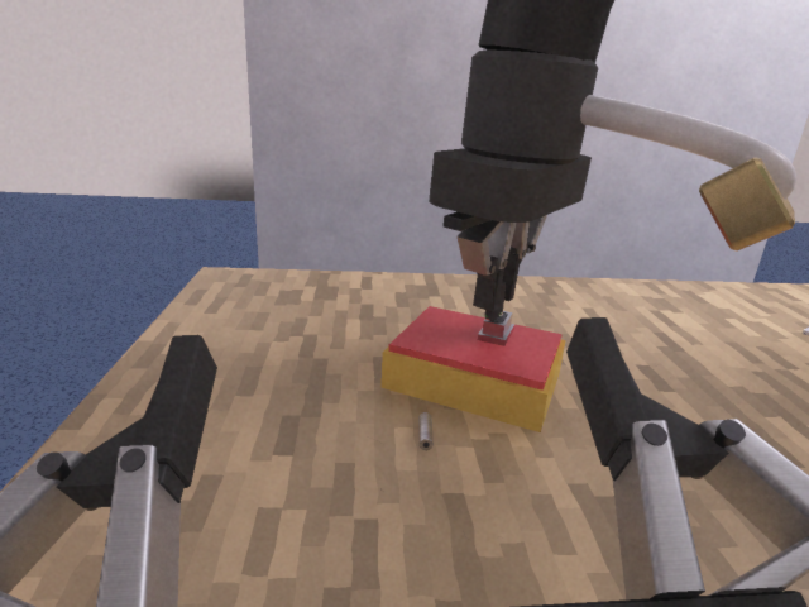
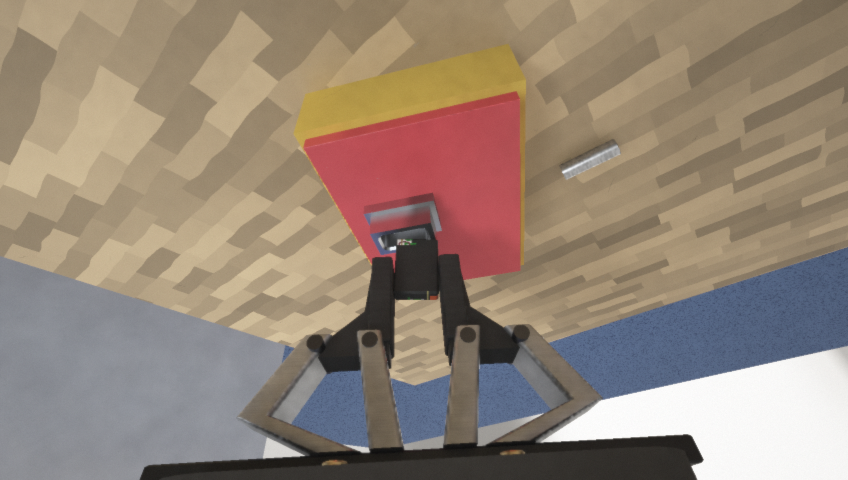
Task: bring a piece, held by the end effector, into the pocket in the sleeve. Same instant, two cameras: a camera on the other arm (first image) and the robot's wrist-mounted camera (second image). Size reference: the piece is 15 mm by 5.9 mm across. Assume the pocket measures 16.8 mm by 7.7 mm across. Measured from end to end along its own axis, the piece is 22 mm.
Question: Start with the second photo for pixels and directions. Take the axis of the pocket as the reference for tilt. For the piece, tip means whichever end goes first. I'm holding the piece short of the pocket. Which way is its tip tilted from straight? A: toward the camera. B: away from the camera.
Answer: A
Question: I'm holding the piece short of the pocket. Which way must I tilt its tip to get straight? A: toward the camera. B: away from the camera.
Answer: B
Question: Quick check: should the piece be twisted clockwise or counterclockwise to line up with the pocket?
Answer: counterclockwise
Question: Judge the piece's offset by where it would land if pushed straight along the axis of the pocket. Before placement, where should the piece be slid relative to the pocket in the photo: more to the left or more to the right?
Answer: It should be slid more to the left.
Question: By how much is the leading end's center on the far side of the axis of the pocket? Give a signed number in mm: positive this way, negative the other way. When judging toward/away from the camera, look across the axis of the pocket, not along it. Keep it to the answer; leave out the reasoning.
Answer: 1.2
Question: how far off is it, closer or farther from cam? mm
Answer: farther, 1.2 mm
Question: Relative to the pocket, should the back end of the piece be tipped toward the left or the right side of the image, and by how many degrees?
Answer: Toward the right side, 3.9 degrees
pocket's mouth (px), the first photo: [498, 316]
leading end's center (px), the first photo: [493, 317]
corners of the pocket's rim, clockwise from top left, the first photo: [495, 310], [507, 313], [501, 323], [489, 320]
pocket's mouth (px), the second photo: [404, 239]
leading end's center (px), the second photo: [417, 242]
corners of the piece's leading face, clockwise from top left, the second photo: [398, 239], [436, 239], [436, 246], [399, 246]
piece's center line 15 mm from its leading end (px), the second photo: [416, 278]
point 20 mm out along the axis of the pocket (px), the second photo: [406, 286]
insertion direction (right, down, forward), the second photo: [-0.06, -0.77, 0.63]
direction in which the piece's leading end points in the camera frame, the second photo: [0.01, -0.81, 0.58]
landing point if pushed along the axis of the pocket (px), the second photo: [417, 241]
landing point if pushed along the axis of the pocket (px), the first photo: [493, 318]
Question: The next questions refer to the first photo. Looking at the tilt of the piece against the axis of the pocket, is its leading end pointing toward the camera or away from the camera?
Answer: toward
